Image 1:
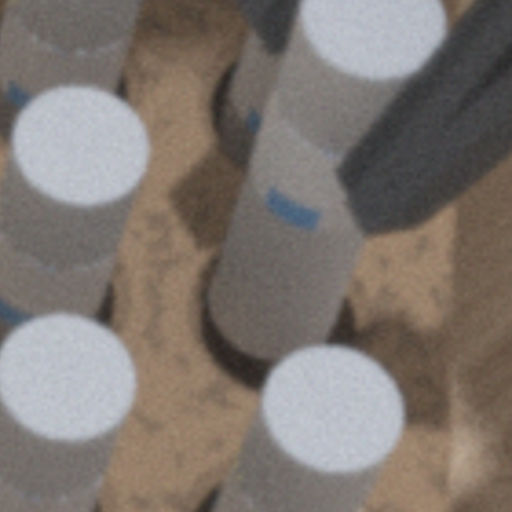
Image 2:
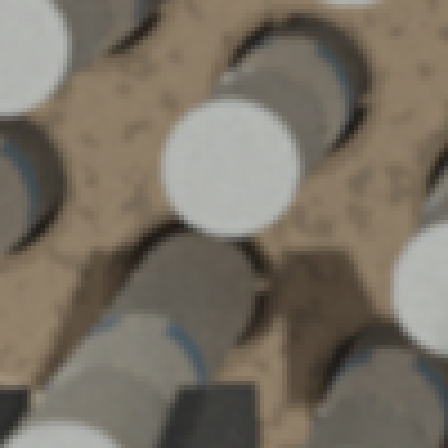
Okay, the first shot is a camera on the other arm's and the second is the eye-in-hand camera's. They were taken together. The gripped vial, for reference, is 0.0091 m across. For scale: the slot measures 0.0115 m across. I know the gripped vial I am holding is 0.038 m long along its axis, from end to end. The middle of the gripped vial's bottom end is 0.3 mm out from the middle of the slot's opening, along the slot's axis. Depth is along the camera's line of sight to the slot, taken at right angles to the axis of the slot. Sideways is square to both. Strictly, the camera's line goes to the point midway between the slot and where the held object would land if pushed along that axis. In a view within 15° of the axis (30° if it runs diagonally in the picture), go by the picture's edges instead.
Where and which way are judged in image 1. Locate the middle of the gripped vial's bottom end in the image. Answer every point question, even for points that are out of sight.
[270, 309]
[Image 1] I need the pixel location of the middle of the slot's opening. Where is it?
[281, 317]
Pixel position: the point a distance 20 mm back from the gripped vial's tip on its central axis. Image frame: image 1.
[321, 165]
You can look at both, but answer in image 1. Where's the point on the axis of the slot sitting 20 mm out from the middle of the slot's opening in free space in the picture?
[337, 183]
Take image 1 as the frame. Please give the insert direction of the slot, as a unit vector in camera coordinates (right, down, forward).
[-0.04, 0.46, 0.89]
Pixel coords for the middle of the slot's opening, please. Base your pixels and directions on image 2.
[190, 293]
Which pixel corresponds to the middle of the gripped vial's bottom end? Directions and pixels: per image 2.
[199, 287]
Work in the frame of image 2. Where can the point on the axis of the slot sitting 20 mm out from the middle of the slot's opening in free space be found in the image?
[114, 391]
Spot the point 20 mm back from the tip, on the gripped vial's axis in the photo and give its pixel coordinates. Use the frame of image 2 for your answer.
[135, 385]
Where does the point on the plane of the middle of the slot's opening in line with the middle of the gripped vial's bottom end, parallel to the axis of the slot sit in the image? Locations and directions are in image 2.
[200, 286]
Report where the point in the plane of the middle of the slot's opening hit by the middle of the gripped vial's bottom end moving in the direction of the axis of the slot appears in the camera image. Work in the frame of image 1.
[269, 311]
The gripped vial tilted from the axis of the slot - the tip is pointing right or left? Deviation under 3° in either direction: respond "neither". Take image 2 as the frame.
neither
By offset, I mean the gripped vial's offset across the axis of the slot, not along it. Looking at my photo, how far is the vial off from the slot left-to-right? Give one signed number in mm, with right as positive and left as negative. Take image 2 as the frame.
+0.8 mm
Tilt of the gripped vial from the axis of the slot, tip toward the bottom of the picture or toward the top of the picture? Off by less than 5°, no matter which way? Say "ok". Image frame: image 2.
ok
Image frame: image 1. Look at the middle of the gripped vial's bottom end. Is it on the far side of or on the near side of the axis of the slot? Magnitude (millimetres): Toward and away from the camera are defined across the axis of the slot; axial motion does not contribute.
0.1 mm to the far side
